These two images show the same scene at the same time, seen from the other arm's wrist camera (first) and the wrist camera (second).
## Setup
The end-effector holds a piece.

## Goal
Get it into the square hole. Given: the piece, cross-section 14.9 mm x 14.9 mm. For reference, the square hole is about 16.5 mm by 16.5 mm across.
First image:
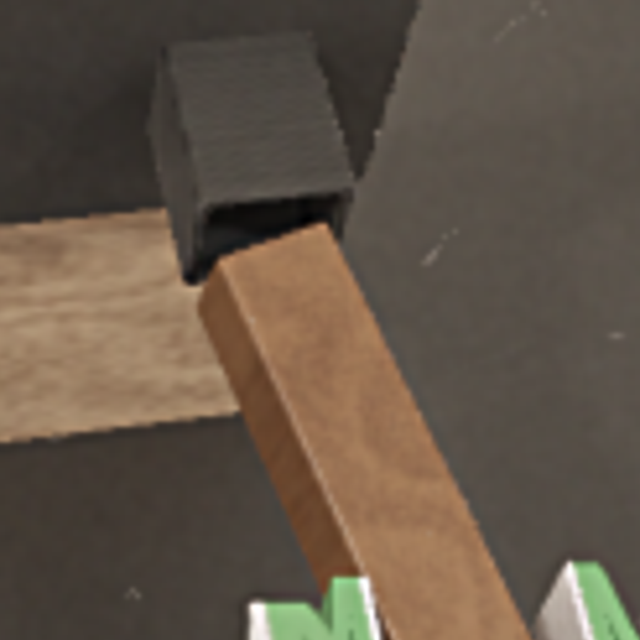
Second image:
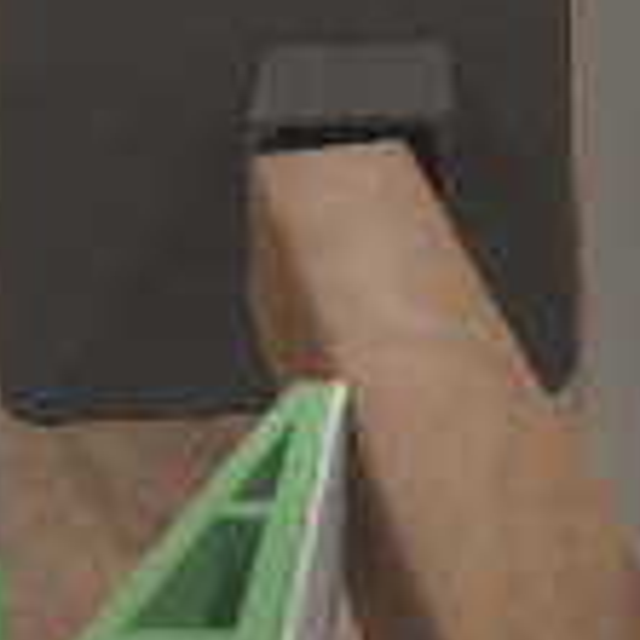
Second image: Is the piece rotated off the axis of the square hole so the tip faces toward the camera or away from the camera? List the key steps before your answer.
Tip at (328, 222)
50 mm back along its center line: (482, 577)
If it were straight, that would be at (311, 501)
The difference has a component of 89.3 px away from the camera
At about 14.6 px/mm, that's 89.3 / 14.6 = 6.1 mm
Its tail end leans asin(6.1 / 50) = 7° that way, so its tip points toward the camera
So: Toward
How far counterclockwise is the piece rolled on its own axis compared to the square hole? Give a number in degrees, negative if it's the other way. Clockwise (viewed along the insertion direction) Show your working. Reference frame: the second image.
Across its tip, its midline runs from (250, 232) to (405, 213)
Matched to the square hole, that would run from (250, 234) to (405, 211)
So it's rolled about 2° clockwise
So: -2
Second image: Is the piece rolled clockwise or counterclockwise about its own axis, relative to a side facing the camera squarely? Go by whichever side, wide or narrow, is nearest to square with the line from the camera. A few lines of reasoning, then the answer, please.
Across its tip, its midline runs from (250, 232) to (405, 213)
Square to the camera, that would run from (255, 260) to (400, 185)
So it's rolled about 23° clockwise
So: Clockwise
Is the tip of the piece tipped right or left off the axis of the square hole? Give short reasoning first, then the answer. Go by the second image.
Tip at (328, 222)
50 mm back along its center line: (482, 577)
If it were straight, that would be at (311, 501)
The difference has a component of 175.5 px right
At about 14.61 px/mm, that's 175.5 / 14.61 = 12.0 mm
Its tail end leans asin(12.0 / 50) = 14° that way, so its tip points left
So: Left
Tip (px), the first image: (260, 265)
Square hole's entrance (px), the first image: (268, 237)
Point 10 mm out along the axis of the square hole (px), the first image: (288, 312)
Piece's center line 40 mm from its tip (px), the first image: (414, 595)
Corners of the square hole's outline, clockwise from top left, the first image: (211, 208), (344, 194), (322, 265), (195, 280)
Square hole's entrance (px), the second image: (353, 215)
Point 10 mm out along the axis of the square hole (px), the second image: (352, 256)
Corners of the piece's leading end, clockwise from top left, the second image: (251, 156), (407, 139), (403, 286), (248, 307)
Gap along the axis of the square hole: 4.1 mm
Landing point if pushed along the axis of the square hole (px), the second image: (329, 206)
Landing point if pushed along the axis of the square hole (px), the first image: (252, 235)
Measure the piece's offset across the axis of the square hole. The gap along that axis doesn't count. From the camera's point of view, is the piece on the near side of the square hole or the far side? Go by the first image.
The near side.
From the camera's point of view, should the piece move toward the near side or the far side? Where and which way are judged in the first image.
Toward the far side.
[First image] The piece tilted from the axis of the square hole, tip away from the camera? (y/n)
No
